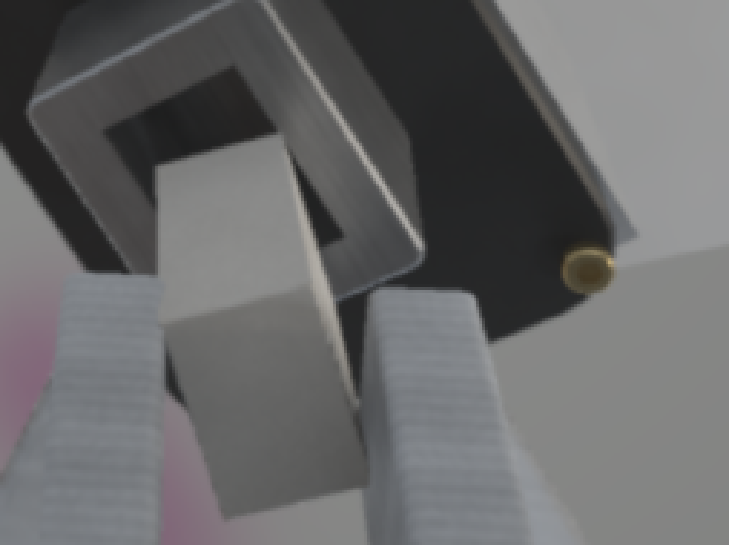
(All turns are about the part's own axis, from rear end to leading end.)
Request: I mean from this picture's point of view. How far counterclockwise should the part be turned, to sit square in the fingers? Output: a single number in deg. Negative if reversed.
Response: -18
